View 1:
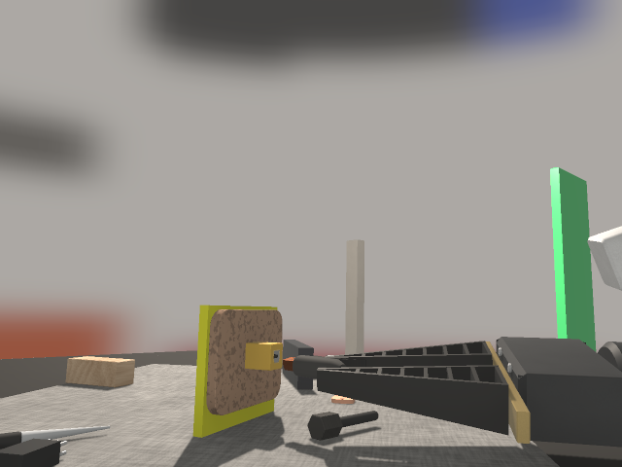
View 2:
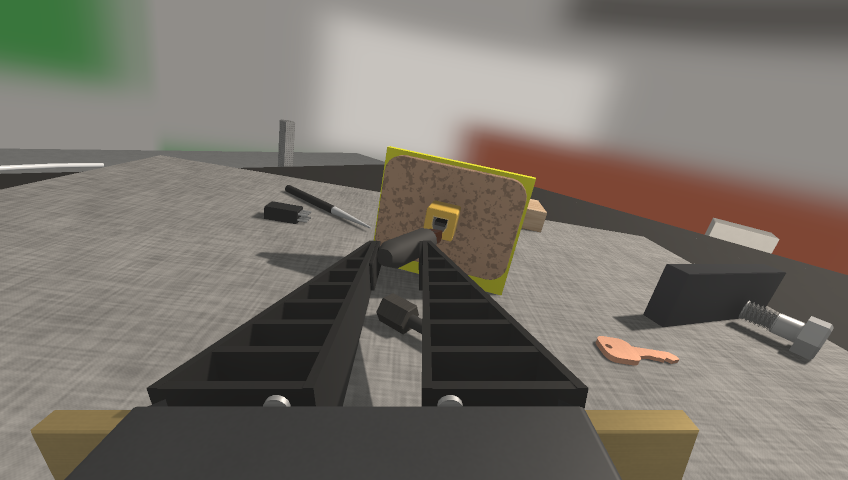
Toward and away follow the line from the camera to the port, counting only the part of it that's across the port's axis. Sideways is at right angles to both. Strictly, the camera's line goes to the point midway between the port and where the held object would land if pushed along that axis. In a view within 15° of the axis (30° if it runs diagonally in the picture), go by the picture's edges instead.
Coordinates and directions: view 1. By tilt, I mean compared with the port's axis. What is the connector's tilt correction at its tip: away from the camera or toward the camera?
The tip needs 18.6° toward the camera.

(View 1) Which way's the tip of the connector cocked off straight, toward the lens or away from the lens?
Away

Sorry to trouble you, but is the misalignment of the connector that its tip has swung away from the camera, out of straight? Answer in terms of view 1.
Yes

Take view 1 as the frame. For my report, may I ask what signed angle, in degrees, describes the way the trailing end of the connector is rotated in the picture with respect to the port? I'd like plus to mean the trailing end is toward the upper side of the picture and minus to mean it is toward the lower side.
-2.3°

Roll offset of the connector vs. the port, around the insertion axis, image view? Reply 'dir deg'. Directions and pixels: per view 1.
ccw 10.5

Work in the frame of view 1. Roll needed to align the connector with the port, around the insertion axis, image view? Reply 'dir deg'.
cw 10.5

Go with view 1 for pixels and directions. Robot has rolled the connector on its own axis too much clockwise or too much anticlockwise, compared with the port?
anticlockwise

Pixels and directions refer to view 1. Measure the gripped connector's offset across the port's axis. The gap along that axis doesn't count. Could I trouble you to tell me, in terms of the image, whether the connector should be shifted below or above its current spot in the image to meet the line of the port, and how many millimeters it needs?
Above, 4.3 mm

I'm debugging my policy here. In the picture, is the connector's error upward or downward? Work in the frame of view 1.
Downward

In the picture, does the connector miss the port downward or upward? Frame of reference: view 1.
It misses downward in the picture.
